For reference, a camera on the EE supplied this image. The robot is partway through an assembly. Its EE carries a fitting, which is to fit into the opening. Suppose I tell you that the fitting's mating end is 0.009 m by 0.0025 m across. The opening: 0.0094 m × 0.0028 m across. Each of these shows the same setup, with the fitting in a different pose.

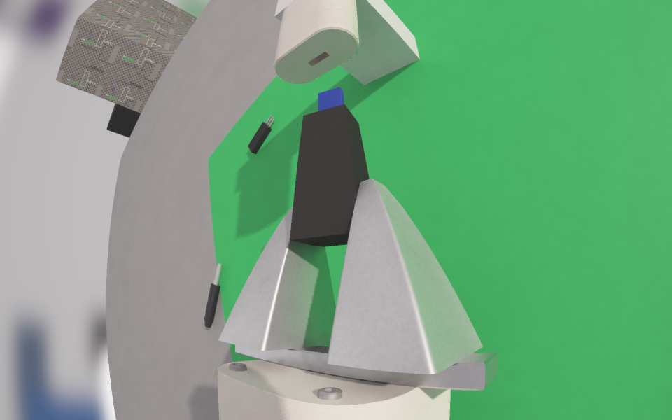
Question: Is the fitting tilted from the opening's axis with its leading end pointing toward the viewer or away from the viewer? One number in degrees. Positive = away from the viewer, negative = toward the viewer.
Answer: -3
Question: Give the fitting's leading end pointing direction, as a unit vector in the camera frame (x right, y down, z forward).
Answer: [-0.04, -0.97, 0.25]

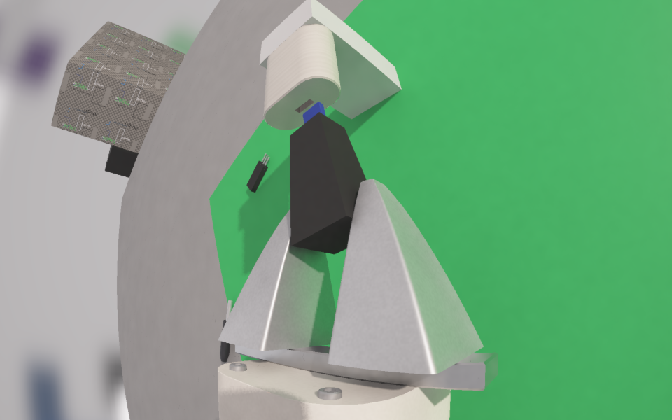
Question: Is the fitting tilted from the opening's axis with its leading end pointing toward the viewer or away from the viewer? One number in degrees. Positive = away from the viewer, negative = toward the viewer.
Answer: 5
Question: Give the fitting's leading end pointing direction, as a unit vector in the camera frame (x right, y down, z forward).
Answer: [-0.19, -0.88, 0.44]

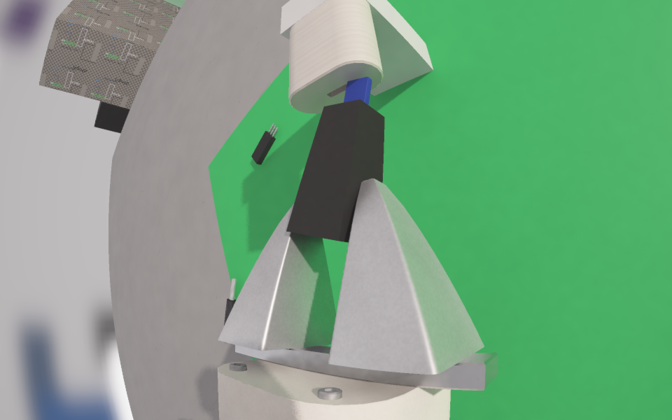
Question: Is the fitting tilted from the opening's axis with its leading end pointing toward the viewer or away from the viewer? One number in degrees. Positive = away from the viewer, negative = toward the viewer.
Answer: -7
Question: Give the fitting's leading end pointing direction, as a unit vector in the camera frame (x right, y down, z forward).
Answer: [0.17, -0.98, 0.08]

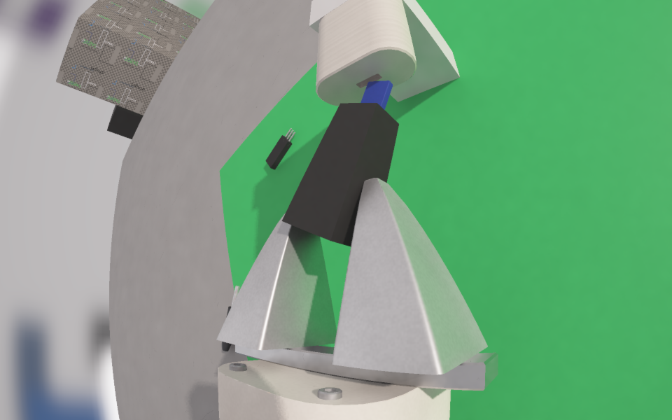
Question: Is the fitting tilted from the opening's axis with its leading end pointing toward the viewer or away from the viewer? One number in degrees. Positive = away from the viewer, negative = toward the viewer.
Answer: -12
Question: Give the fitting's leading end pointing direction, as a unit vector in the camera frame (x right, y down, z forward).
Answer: [0.33, -0.94, 0.05]

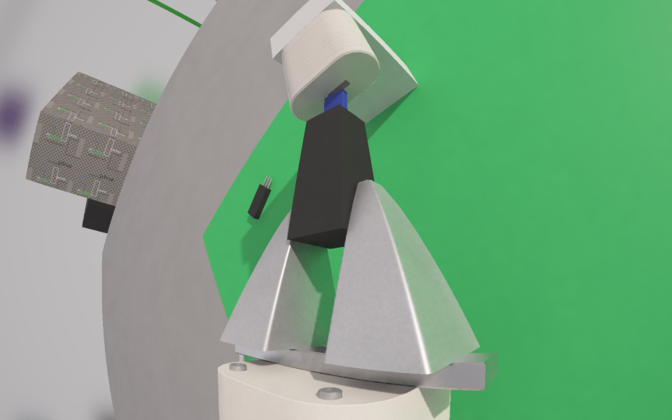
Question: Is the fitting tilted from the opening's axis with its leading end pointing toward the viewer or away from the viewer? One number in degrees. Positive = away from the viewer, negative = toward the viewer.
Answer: -8
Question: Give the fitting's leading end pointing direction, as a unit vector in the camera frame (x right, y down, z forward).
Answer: [0.00, -0.95, 0.31]
